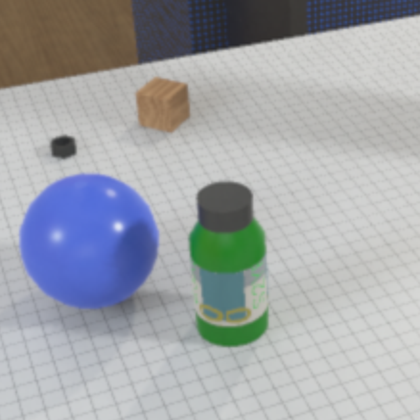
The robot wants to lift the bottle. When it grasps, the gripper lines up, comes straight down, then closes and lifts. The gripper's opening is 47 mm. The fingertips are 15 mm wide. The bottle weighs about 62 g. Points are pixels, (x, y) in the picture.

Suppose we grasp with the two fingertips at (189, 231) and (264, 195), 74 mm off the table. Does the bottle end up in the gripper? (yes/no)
yes
